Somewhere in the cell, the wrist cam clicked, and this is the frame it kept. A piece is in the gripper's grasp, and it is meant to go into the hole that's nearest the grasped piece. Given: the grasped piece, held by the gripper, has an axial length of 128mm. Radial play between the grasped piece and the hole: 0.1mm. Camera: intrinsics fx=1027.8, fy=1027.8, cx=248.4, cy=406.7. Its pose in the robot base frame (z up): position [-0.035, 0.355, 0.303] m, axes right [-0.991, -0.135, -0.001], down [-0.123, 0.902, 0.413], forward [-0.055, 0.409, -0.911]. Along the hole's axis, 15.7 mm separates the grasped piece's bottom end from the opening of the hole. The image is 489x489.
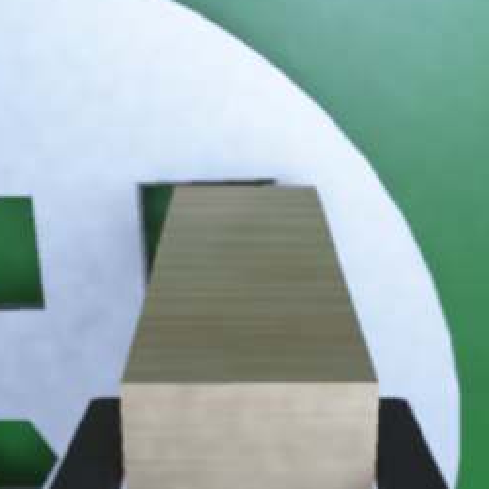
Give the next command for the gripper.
Shift the piece 9.7 mm left and 3.9 mm away from the camera. Then push it straight in.
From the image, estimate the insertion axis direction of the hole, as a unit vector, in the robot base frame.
[0.00, 0.00, -1.00]
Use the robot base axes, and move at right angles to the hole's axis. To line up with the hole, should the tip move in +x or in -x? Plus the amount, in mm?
+x, 9.5 mm
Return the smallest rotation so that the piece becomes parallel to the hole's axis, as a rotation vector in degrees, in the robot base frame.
[0, 0, 0]
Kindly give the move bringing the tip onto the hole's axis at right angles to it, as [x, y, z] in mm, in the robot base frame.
[9.5, 4.4, 0.0]
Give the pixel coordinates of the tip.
(245, 253)
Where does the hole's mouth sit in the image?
(209, 248)
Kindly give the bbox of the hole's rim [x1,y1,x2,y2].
[139, 181, 275, 312]
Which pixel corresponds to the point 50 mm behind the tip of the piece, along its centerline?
(246, 317)
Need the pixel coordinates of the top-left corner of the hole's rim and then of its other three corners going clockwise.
(139, 185), (273, 181), (275, 309), (148, 312)
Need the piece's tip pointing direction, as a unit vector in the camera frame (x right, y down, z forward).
[-0.01, -0.41, 0.91]
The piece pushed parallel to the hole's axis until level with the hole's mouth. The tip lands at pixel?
(245, 237)
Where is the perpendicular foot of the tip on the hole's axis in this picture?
(207, 265)
